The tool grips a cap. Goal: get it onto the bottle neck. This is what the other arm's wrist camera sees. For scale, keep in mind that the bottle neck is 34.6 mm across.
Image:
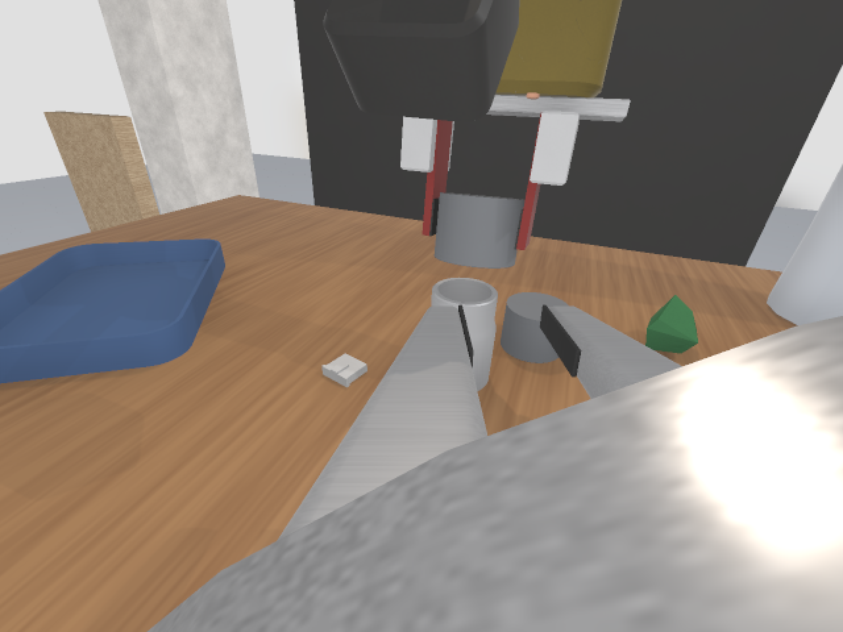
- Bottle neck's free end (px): (464, 290)
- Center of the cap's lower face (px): (474, 259)
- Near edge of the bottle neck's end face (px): (463, 304)
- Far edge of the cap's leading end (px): (474, 253)
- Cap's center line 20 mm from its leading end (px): (479, 218)
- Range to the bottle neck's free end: 20.6 cm
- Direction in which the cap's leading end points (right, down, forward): [-0.08, 0.94, 0.33]
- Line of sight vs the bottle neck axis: 65°
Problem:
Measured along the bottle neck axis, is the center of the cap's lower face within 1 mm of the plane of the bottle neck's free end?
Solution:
No
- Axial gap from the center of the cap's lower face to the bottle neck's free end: 17.5 mm
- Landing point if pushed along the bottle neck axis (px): (470, 291)
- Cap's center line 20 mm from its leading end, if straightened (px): (478, 219)
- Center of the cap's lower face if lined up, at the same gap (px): (468, 258)
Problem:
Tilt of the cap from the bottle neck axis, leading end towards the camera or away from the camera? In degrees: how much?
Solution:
11° towards
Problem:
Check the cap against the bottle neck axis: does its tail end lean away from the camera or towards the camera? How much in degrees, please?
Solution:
11° away
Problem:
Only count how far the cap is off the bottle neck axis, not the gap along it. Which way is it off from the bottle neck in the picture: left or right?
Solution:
Right
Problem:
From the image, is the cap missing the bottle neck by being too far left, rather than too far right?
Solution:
No
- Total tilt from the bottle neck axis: 11°
